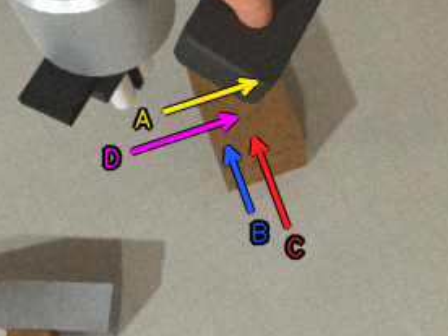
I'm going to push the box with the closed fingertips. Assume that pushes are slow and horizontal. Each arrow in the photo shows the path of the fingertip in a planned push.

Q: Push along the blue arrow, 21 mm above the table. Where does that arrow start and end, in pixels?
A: From (250, 211) to (228, 148)

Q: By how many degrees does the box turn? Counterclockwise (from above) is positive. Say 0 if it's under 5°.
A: -12
